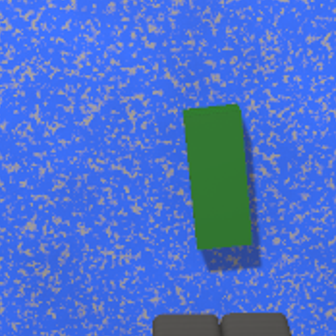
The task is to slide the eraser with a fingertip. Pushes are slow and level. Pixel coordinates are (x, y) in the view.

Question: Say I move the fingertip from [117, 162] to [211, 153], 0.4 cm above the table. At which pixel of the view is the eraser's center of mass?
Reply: [217, 176]

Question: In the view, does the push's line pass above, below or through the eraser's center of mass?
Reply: Above it

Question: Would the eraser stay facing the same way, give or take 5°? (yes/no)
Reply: no
